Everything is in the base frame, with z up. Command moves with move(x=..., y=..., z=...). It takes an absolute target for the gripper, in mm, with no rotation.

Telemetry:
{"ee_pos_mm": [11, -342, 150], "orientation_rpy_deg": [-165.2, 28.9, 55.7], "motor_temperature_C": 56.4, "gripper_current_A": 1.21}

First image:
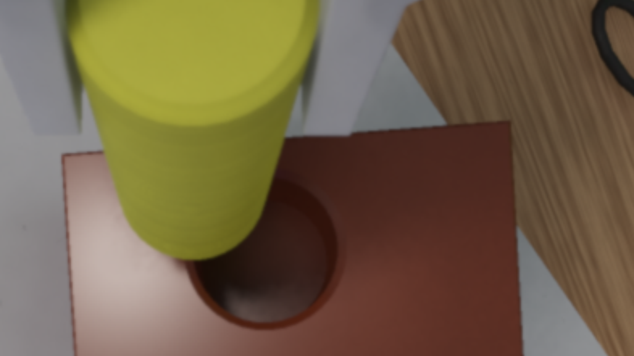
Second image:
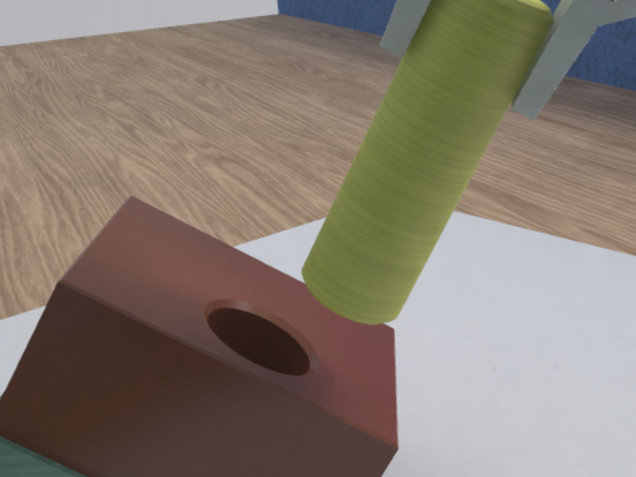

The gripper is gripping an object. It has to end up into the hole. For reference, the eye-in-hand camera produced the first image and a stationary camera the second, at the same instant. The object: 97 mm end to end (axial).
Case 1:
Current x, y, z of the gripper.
[11, -342, 150]
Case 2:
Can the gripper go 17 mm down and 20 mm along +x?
move(x=31, y=-342, z=133)
